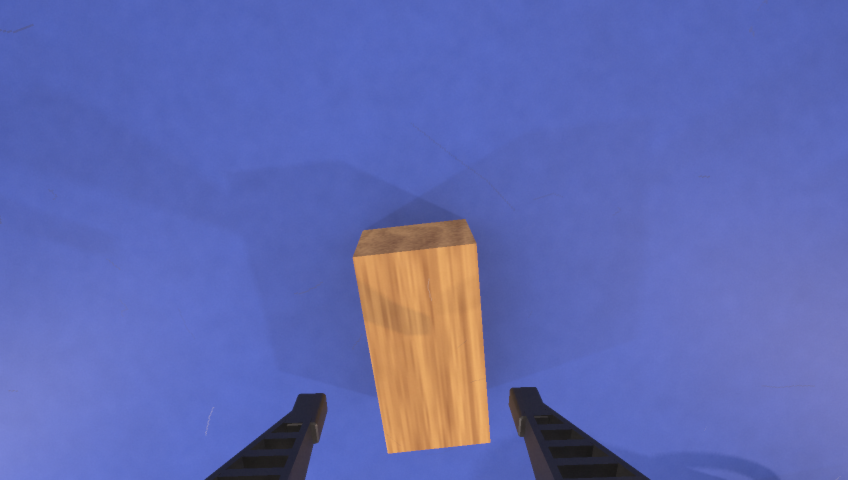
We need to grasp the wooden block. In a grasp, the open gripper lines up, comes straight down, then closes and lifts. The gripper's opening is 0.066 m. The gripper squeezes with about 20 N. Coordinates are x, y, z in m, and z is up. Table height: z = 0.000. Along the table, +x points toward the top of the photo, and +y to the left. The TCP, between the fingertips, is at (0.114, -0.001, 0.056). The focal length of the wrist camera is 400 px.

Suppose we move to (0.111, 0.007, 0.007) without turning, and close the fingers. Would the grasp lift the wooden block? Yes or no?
No
